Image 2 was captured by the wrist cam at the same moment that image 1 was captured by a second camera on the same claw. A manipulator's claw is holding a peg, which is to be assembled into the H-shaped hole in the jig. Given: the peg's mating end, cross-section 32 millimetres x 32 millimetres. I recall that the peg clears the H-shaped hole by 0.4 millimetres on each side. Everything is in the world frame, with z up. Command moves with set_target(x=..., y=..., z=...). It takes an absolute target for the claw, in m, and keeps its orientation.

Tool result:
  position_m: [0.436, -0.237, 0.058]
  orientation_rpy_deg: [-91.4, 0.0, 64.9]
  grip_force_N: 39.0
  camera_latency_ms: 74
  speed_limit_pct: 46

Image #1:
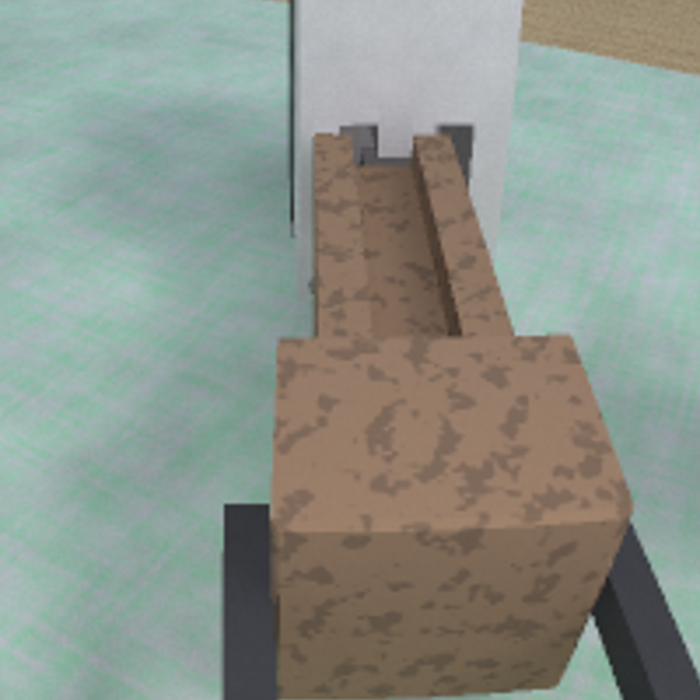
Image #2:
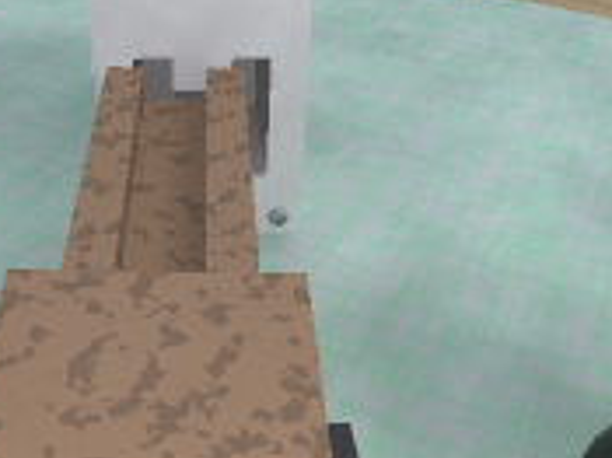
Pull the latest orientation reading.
[-91.4, 0.0, 64.9]
